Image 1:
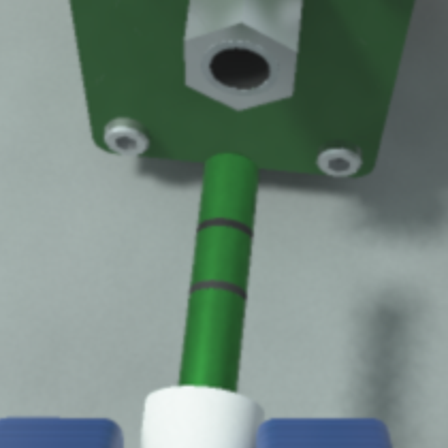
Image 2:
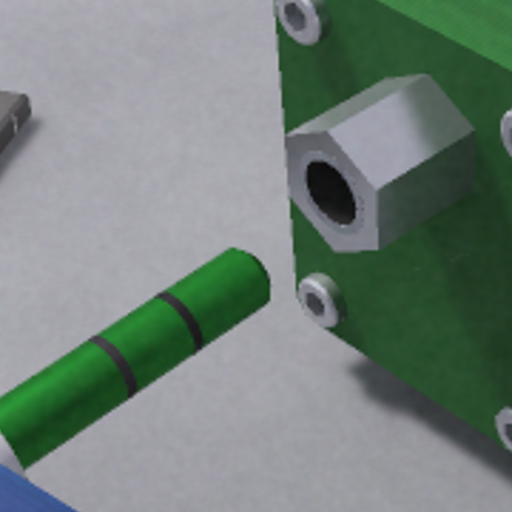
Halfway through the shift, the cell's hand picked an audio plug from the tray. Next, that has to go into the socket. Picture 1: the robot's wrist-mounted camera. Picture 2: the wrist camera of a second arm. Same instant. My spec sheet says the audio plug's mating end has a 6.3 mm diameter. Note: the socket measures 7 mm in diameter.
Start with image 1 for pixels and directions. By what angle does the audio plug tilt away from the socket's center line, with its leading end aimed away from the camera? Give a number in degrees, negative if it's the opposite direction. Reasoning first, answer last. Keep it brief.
If it were straight, the audio plug would be seen about 54° from end-on
It's seen about 57° from end-on
Its back end leans 57 - 54 = 3° farther from the camera, so its leading end points closer to the camera
=> -3
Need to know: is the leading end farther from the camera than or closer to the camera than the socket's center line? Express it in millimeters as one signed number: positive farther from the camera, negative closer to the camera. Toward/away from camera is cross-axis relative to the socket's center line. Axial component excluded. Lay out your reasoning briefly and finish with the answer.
Image 1: leading end at (232, 162), socket at (239, 69)
Image 2: leading end at (254, 271), socket at (331, 192)
Let g be the gap along the axis, d the offset away from image 1's camera, and s the offset to the right in image 1
s ≈ 0.4 mm
In image 1 it looks 10.0 mm out along the axis: 0.76 g + 0.65 d = 10.0
In image 2 it looks 2.7 mm across the axis (down is positive): 0.66 d + 0.75 s = 2.7
Solving: g = 10.0 mm, d = 3.6 mm
=> 3.6
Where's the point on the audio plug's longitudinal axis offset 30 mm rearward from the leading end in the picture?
(205, 408)
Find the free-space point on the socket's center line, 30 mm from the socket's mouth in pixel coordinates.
(213, 301)
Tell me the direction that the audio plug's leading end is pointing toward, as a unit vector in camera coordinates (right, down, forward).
[0.09, -0.95, 0.29]
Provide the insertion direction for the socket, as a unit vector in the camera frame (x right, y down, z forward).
[0.09, -0.94, 0.34]
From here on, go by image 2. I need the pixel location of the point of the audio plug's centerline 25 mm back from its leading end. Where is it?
(34, 419)
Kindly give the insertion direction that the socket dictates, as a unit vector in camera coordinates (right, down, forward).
[0.65, -0.46, 0.61]
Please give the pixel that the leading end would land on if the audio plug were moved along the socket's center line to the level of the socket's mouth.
(334, 222)
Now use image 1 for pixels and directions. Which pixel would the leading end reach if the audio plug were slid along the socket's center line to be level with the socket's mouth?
(241, 90)
